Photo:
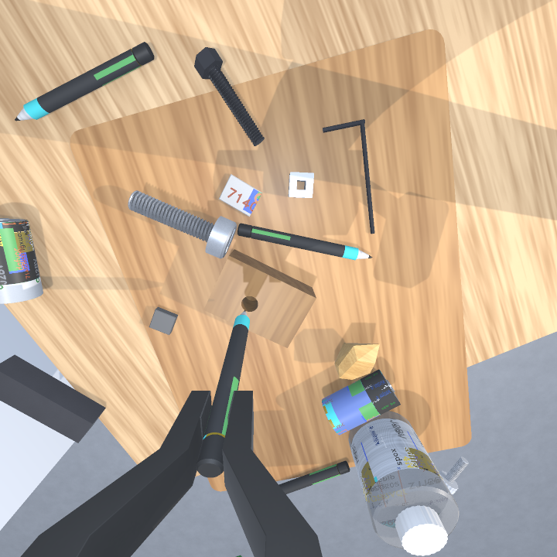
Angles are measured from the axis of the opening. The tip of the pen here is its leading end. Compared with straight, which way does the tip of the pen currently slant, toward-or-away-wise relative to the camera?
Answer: Toward the camera
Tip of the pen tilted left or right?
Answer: Left
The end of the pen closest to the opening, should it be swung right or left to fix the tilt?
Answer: It should be swung right.
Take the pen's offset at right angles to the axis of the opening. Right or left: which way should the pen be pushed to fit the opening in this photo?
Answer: It should be pushed to the right.
